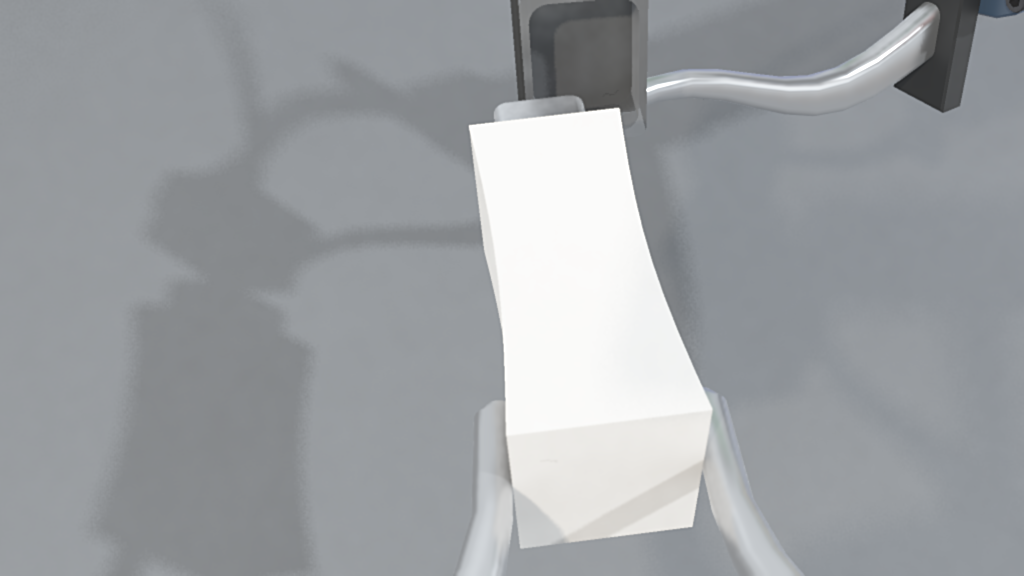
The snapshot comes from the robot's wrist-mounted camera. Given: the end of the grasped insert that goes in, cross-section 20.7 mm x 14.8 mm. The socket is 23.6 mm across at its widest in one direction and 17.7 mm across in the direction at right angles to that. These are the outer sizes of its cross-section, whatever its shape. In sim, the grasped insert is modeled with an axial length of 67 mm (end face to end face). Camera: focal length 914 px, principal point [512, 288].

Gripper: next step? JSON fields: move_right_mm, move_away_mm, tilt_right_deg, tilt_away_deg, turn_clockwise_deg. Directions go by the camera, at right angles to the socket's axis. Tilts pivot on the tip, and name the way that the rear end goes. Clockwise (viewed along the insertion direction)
{"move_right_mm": 9.2, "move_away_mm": -11.8, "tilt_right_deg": -4, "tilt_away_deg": -9, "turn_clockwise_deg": 0}
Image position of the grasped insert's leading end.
[539, 146]
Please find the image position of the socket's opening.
[585, 70]
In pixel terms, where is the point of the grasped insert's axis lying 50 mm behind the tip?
[586, 375]
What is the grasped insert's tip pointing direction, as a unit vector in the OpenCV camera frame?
[-0.11, -0.73, 0.68]
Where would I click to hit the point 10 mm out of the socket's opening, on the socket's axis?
[590, 98]
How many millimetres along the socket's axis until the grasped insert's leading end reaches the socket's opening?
2.1 mm
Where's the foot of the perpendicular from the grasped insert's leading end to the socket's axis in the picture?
[586, 76]
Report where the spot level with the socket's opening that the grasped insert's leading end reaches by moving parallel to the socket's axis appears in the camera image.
[539, 139]
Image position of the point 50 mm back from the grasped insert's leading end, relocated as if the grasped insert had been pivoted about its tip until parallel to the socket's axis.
[554, 339]
